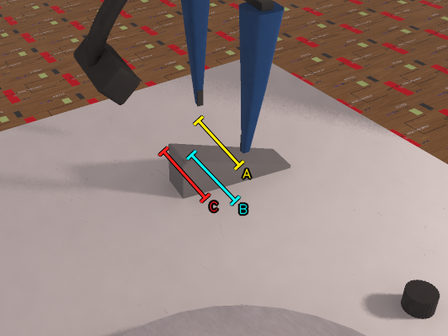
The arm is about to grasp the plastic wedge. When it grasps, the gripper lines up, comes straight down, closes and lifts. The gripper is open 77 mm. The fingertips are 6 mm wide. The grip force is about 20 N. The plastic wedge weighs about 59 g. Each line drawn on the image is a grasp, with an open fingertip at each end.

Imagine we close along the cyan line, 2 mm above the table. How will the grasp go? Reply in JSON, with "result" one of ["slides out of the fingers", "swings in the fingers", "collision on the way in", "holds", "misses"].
{"result": "holds"}
